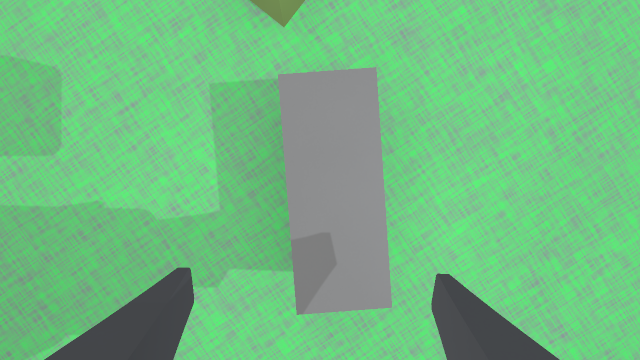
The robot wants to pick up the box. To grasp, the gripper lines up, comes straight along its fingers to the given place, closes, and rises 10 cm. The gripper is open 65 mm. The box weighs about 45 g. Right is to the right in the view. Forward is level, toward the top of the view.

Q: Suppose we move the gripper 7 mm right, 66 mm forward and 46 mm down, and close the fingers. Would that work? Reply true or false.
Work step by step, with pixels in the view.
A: Open fingertips: [245, 73] and [418, 78]
Their height above the table: 51 mm
Way in: clear.
The fingers overlap it by 8 mm from their tips.
Width at the pads: 35 mm
Once gripped, the pads press on it head-on.
Weight: about 45 g
Center of mass: [332, 187]
The pads can hold that.
Answer: true

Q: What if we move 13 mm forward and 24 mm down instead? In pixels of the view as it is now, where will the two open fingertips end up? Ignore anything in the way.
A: [214, 221] and [412, 226]

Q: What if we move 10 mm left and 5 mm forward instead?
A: [154, 264] and [396, 269]

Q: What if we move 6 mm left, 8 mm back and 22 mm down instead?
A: [195, 286] and [395, 291]

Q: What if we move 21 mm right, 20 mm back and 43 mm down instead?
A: [284, 300] and [455, 304]

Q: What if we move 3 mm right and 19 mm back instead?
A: [203, 352] and [442, 357]

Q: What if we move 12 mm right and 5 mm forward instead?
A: [236, 263] and [477, 269]

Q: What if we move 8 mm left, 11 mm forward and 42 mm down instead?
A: [204, 218] and [378, 223]
